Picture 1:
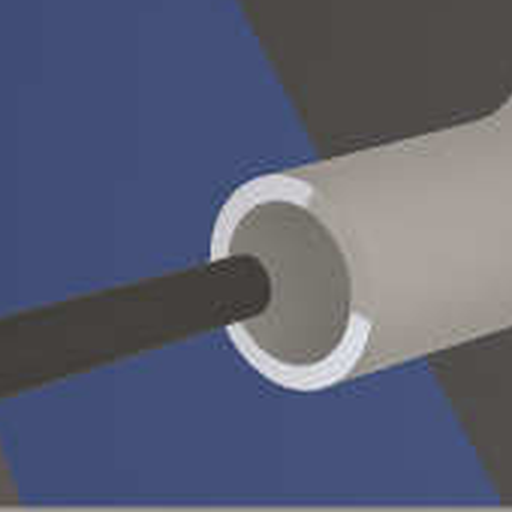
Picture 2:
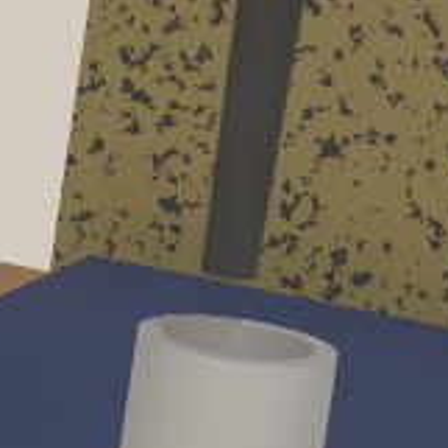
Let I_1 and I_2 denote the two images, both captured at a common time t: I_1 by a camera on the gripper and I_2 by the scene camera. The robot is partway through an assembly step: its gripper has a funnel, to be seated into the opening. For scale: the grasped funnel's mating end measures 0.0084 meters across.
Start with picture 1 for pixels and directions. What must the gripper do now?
It's lined up and straight, so guide it straight in.
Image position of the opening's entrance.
(285, 284)
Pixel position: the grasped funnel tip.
(247, 285)
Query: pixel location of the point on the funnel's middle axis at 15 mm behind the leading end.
(130, 319)
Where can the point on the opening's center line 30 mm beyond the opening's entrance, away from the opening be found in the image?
(53, 352)
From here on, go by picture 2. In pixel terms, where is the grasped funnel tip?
(228, 273)
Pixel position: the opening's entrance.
(238, 339)
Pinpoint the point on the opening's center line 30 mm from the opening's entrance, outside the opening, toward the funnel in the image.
(276, 86)
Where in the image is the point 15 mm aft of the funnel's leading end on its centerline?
(247, 147)
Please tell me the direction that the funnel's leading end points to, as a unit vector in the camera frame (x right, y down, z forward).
[-0.15, 0.99, 0.06]
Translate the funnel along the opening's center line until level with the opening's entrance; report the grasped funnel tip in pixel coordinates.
(219, 333)
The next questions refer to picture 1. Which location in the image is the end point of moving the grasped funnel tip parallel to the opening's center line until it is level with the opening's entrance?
(301, 269)
